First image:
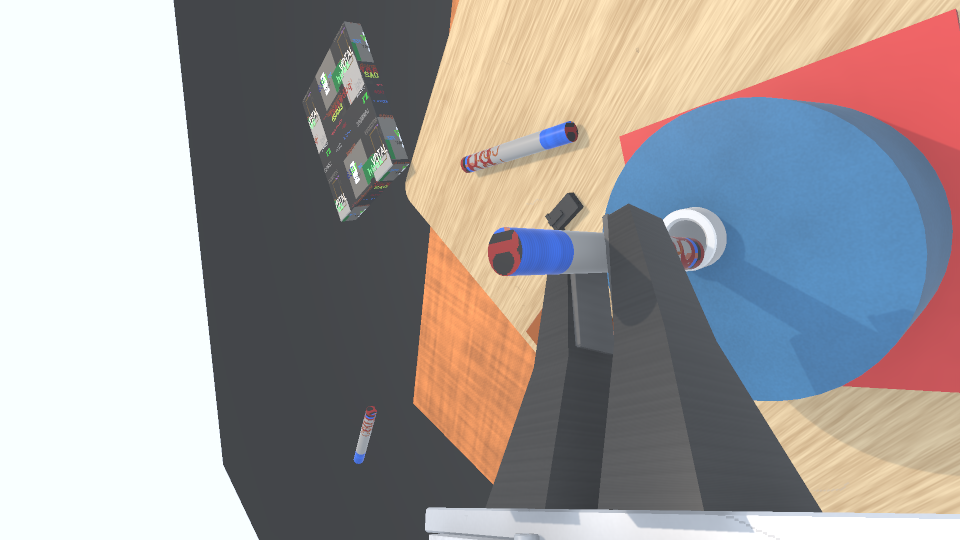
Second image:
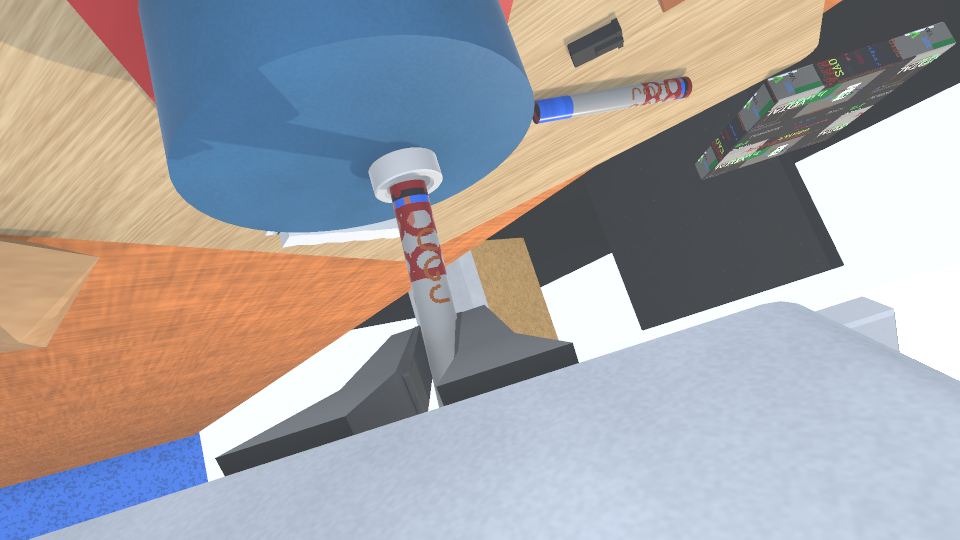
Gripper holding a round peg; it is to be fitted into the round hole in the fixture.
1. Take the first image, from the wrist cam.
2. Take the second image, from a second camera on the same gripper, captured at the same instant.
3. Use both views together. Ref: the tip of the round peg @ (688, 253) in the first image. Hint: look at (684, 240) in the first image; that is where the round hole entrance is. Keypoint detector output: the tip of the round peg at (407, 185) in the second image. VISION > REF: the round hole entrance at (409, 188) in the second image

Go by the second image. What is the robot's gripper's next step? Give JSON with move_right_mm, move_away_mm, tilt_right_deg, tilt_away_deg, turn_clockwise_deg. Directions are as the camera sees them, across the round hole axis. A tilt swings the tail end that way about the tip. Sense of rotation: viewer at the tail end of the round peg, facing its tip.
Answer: {"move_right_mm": 0.4, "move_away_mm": 3.9, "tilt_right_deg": 4, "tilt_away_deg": -9, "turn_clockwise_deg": 0}
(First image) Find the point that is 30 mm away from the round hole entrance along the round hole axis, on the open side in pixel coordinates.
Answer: (626, 257)
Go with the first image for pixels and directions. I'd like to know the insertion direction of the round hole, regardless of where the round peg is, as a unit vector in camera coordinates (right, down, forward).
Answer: [0.75, -0.18, 0.64]
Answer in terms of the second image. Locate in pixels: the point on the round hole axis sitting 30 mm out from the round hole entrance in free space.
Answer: (441, 295)
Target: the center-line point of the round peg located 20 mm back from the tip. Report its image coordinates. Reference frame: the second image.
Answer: (424, 261)
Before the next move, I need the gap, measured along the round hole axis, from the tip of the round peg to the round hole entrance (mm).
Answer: 0.9 mm
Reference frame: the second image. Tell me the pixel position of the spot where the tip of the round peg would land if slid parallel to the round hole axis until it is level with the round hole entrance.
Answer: (406, 182)
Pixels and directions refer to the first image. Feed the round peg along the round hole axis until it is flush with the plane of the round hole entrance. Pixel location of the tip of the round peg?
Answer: (689, 253)
